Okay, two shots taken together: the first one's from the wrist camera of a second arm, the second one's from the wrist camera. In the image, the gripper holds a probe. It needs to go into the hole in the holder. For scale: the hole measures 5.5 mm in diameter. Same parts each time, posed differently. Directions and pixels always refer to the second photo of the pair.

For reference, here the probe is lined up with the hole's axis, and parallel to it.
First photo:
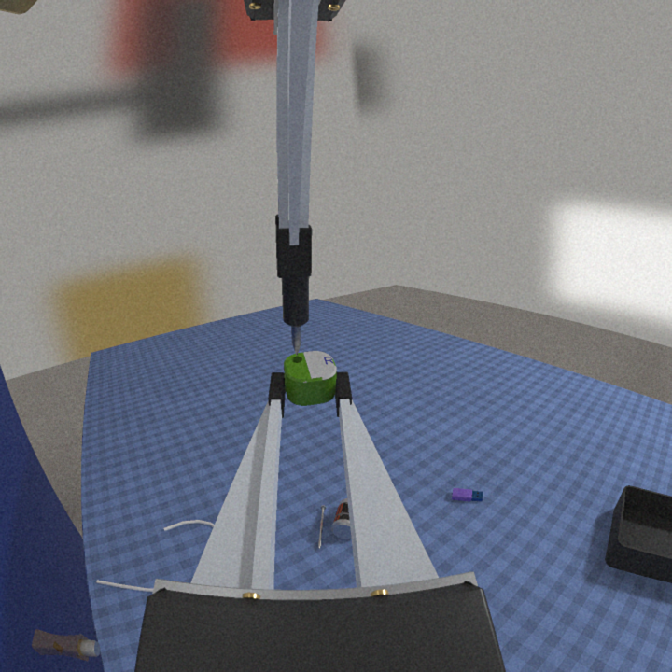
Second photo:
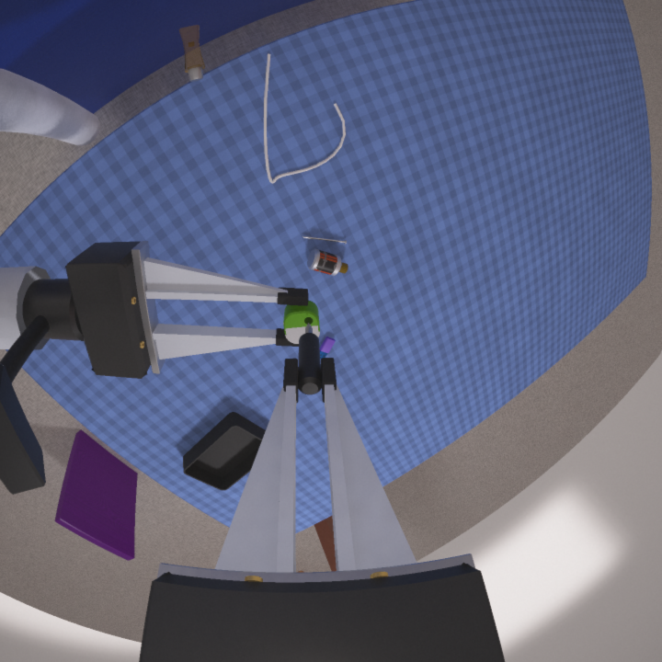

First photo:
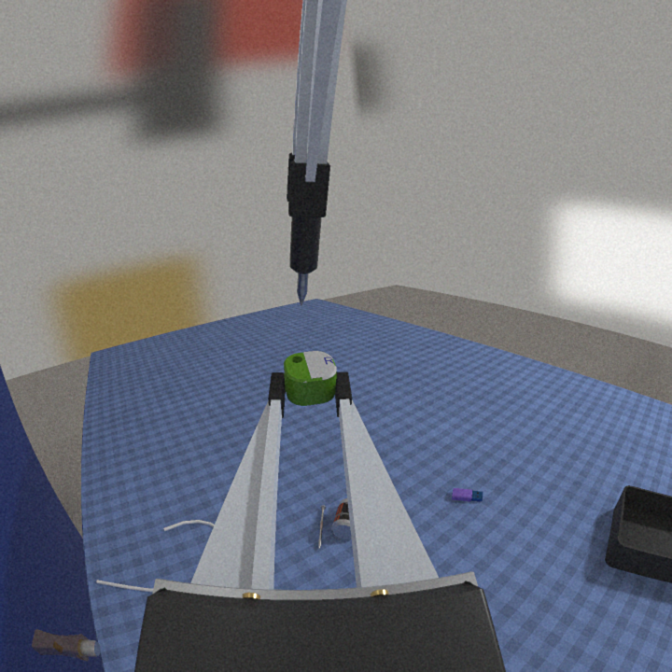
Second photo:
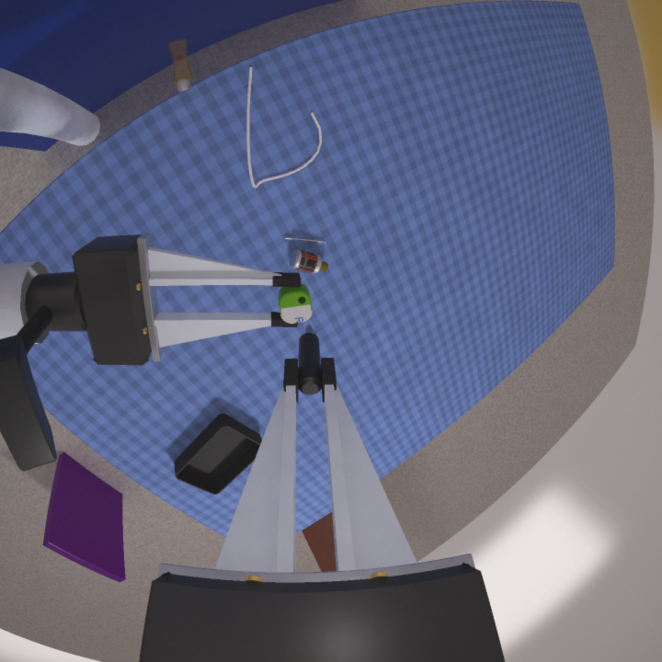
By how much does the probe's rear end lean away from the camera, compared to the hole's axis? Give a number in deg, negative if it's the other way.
2
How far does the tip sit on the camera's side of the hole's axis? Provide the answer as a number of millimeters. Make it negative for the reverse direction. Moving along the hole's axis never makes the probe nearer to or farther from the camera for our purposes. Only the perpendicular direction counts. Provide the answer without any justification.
-2.9
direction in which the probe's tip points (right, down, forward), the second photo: [-0.06, -0.56, 0.83]
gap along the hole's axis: 28.7 mm

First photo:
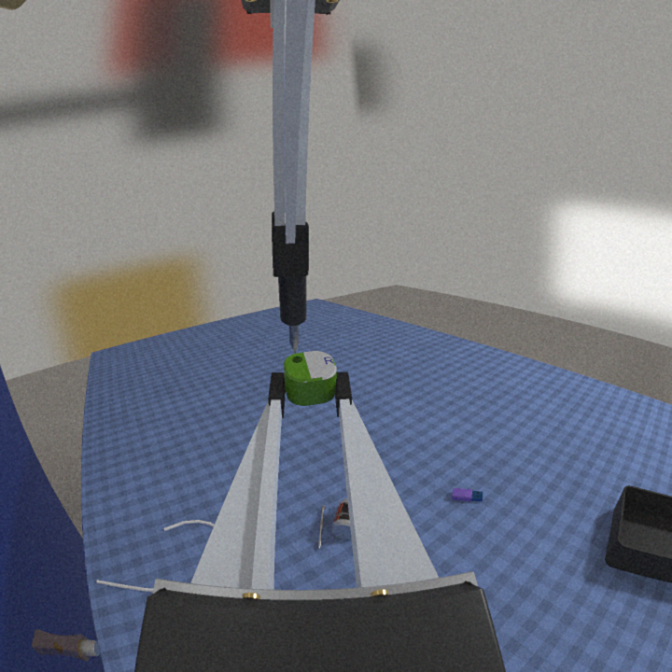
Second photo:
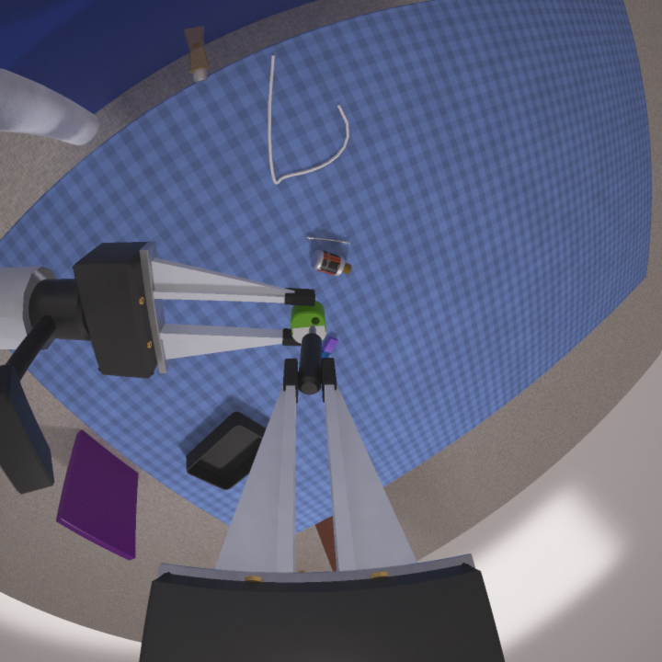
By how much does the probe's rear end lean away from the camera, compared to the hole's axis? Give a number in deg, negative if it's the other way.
-1
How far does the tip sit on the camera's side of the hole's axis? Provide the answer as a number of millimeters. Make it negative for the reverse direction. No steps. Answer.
1.1
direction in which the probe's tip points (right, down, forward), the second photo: [-0.01, -0.55, 0.84]
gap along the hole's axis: 5.3 mm

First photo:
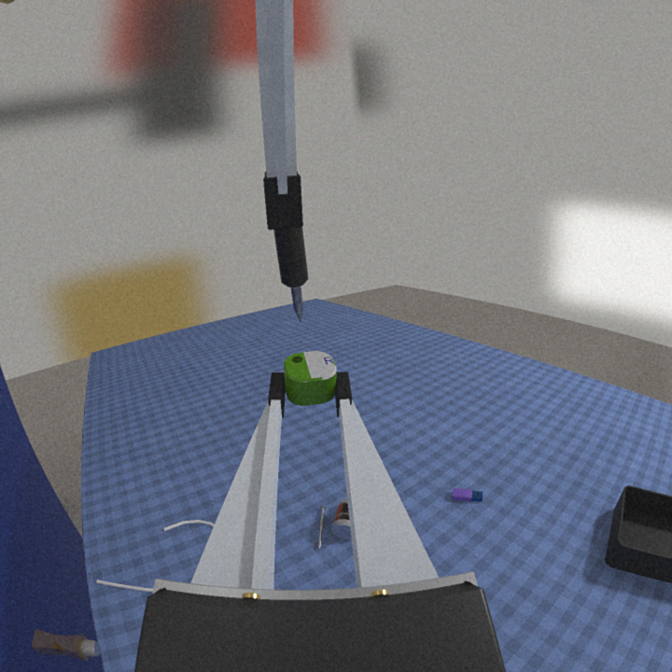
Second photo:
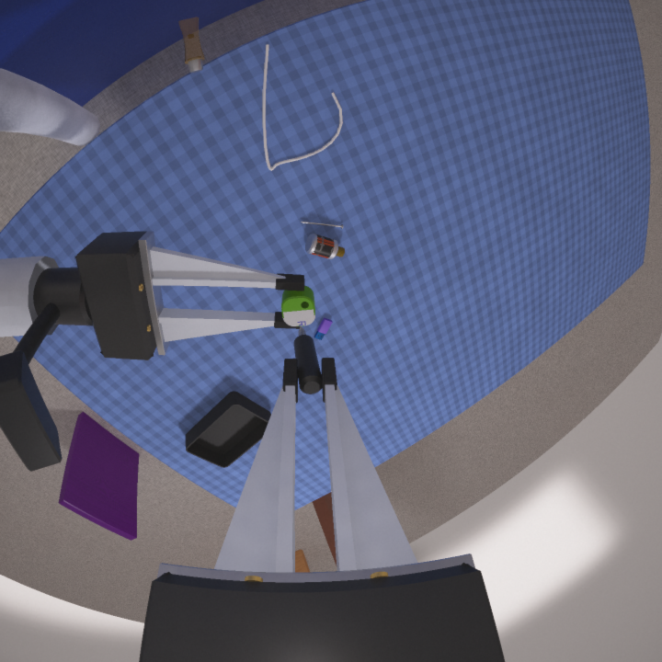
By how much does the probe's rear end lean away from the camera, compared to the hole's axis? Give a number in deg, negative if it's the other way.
-6
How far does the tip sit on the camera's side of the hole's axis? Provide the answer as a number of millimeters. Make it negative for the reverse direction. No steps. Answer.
-2.0
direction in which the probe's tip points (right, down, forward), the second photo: [-0.15, -0.51, 0.85]
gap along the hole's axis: 22.7 mm

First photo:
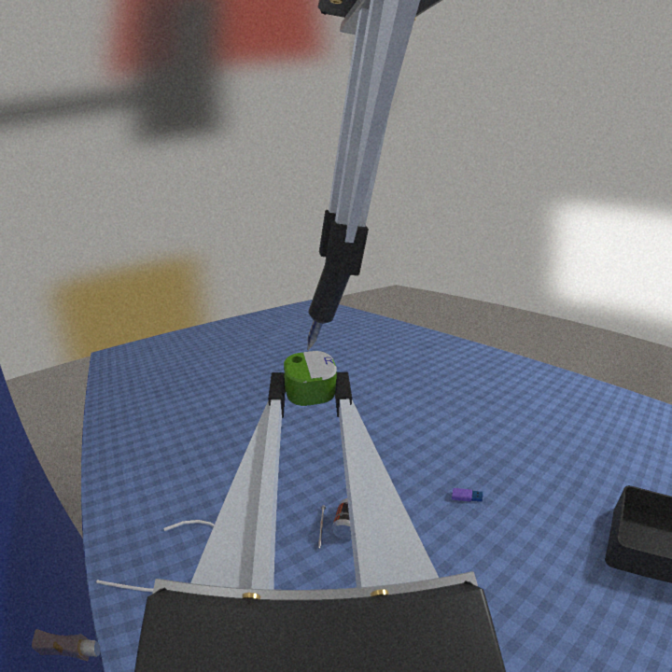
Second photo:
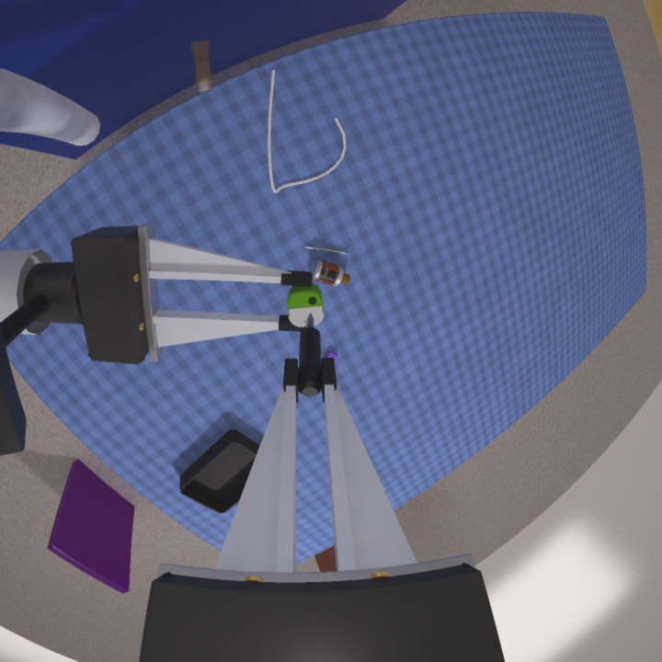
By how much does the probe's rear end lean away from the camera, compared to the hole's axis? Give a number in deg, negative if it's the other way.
17
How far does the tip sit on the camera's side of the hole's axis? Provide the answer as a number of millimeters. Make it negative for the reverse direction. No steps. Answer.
-5.2
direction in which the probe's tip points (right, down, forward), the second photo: [-0.03, -0.69, 0.72]
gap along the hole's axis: 6.3 mm
